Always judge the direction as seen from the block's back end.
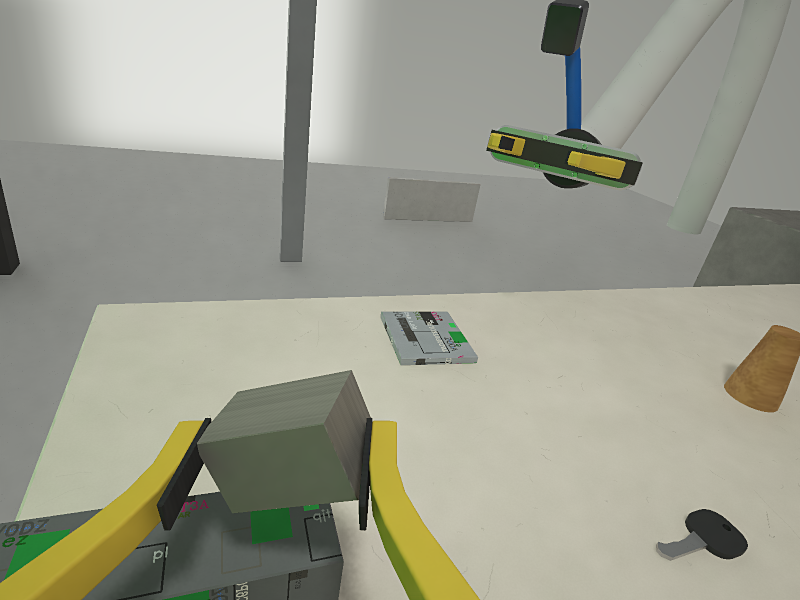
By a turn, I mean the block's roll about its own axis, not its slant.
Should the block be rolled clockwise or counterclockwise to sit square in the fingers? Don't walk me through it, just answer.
clockwise
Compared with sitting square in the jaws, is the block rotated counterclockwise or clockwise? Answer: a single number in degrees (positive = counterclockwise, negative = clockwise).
18
